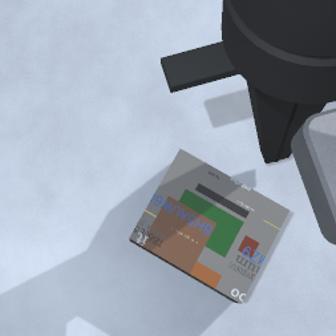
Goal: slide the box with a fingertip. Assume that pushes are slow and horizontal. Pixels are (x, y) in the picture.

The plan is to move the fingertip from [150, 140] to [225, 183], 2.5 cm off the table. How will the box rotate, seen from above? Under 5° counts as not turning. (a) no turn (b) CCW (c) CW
c
